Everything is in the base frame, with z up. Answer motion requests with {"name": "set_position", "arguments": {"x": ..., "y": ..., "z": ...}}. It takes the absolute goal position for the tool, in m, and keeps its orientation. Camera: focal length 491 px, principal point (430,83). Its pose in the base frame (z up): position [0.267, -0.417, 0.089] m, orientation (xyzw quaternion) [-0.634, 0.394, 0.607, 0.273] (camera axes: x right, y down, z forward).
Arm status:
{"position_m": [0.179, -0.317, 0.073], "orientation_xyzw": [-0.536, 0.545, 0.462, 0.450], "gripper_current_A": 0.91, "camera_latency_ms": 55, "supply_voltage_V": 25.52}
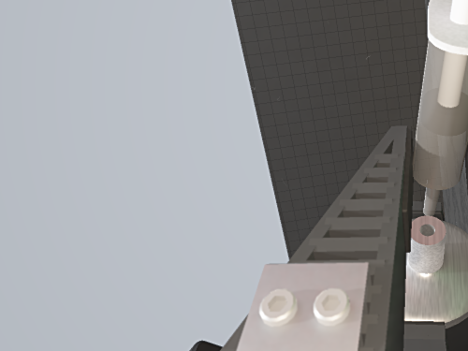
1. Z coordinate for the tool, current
0.073
